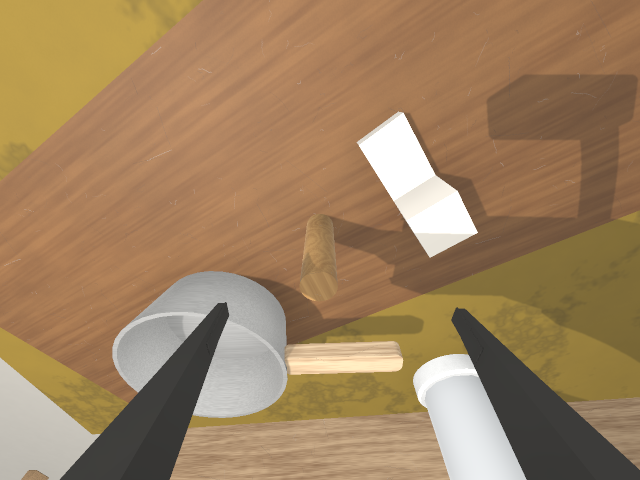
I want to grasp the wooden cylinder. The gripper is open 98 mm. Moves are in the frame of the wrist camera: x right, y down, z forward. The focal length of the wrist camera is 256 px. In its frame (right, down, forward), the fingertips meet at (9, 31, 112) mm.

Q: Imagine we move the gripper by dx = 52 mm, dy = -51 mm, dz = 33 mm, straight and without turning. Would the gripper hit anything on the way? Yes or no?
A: No

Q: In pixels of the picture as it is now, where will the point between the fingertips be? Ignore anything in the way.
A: (428, 204)

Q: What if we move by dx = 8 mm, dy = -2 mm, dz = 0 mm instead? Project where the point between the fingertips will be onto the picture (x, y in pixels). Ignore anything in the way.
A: (358, 305)

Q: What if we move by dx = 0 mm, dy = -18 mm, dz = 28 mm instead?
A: (336, 263)

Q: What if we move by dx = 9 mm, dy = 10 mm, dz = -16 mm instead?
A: (367, 350)

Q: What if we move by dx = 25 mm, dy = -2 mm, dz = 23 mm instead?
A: (384, 295)
